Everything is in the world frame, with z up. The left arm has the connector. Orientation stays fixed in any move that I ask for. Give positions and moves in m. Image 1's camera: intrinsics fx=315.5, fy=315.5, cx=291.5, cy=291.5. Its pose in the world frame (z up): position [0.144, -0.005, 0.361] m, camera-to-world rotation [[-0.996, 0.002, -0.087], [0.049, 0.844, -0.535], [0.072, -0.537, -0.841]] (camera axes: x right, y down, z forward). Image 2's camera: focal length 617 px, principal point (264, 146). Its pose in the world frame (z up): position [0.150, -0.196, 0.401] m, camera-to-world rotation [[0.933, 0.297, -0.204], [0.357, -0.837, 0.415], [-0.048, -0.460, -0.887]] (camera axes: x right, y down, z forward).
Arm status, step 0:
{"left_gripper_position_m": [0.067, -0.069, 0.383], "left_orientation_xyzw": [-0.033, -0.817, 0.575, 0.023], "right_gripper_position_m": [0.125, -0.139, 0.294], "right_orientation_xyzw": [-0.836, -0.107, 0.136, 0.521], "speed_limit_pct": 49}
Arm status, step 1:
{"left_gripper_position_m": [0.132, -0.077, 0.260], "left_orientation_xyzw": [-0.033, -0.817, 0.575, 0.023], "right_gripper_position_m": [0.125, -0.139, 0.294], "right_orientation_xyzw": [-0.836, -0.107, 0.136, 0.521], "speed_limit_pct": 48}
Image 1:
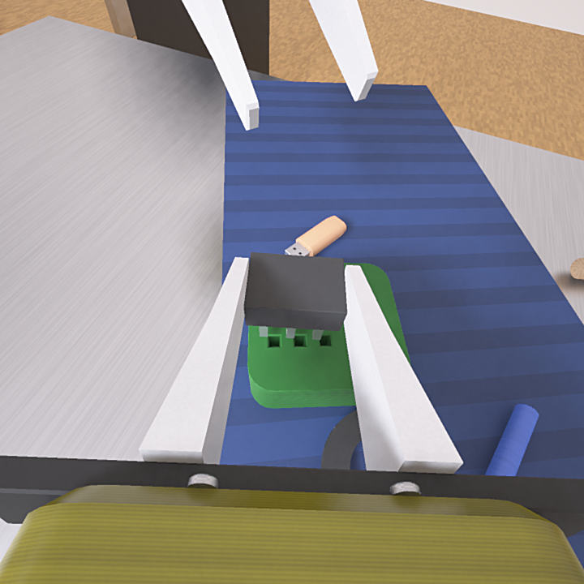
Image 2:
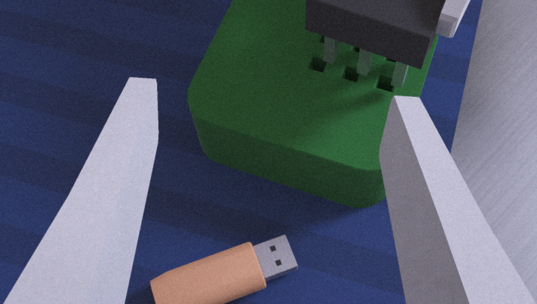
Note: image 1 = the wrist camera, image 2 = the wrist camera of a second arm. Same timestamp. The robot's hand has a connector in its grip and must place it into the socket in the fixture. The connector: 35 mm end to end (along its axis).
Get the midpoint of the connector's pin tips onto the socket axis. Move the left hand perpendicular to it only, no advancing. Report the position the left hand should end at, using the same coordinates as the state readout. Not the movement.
[0.128, -0.076, 0.260]
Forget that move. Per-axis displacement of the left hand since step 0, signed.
[0.065, -0.008, -0.123]
